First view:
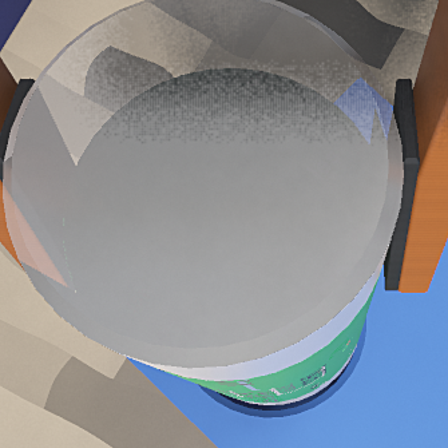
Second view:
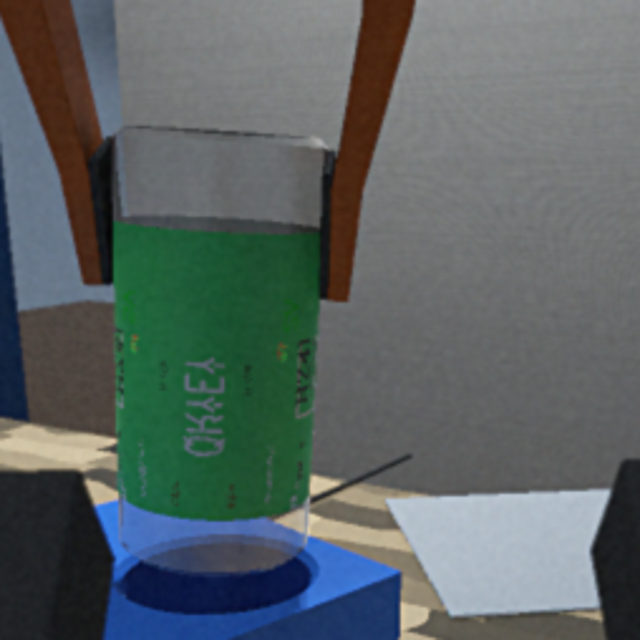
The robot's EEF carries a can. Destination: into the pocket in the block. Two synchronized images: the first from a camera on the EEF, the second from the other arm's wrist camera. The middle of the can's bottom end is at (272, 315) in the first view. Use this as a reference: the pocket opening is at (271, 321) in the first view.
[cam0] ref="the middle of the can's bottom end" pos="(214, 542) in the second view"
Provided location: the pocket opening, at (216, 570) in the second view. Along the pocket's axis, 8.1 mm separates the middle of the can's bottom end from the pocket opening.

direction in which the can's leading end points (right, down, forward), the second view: [-0.06, 0.94, 0.34]
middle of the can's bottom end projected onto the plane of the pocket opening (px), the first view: (273, 320)
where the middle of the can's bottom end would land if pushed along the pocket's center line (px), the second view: (215, 570)
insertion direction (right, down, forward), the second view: [0.00, 0.94, 0.33]
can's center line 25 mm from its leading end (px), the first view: (263, 295)
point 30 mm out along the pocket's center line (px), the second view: (212, 461)
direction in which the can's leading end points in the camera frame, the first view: [0.00, 0.18, 0.98]
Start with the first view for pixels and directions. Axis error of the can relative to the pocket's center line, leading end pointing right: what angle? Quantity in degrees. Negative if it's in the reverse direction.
+3
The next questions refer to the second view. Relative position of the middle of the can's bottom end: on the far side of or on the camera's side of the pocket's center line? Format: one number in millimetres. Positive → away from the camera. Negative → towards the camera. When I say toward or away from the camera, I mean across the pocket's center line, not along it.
-0.2
